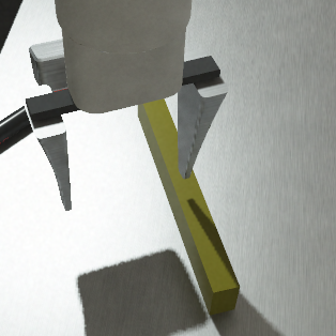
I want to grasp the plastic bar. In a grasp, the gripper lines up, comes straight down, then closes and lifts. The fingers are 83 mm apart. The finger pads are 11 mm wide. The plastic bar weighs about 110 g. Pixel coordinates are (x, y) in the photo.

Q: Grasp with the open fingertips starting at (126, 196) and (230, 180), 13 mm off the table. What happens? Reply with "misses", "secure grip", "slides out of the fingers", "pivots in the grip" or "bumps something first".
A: secure grip
